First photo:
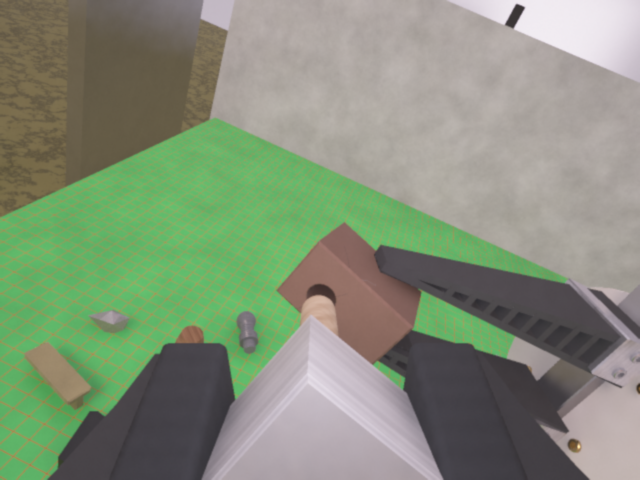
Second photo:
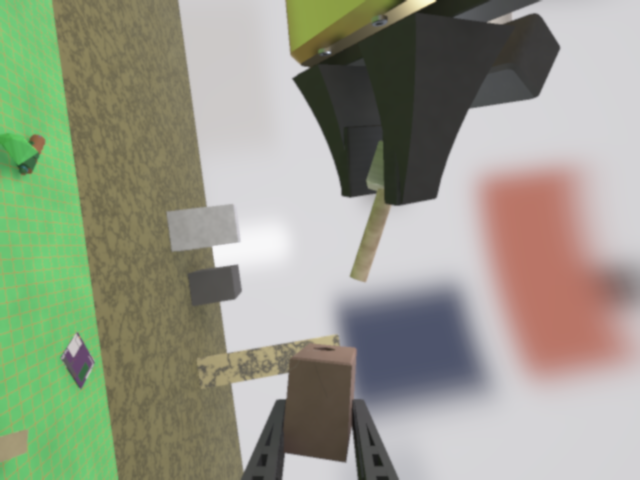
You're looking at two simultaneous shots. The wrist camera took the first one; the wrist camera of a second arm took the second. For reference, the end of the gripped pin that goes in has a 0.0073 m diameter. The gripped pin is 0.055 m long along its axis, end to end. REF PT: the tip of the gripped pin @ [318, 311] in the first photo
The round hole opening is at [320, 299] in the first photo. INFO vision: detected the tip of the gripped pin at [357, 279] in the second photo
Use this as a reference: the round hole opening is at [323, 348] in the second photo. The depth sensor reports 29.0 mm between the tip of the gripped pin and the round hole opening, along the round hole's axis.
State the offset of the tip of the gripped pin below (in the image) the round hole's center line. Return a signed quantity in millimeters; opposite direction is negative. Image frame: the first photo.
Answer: -8.8

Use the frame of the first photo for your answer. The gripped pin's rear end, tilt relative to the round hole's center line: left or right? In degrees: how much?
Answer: 17° right

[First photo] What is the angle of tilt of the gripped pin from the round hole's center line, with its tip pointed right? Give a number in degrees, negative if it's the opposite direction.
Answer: -17

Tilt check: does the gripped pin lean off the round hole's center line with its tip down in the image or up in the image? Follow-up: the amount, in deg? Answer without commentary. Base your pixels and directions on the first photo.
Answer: 5° down

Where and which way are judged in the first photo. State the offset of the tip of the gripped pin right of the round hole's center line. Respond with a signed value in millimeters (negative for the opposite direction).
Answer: 8.4

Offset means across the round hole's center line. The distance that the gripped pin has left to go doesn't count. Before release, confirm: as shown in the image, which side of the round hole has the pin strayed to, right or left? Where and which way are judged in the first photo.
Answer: Right

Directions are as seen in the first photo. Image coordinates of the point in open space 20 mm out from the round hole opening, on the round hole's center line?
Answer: [296, 327]

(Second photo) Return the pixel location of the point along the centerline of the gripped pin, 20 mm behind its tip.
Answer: [372, 233]

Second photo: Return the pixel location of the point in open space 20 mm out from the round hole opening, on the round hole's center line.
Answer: [327, 299]

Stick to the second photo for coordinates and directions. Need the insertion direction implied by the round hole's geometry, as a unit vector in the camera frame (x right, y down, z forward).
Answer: [-0.08, 0.99, -0.15]

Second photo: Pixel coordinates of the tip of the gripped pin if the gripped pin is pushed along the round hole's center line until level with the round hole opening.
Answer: [353, 352]

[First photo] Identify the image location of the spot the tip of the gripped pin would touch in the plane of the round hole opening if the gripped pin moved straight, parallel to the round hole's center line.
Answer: [349, 272]

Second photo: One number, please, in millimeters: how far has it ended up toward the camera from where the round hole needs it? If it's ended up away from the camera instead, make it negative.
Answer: +1.9 mm
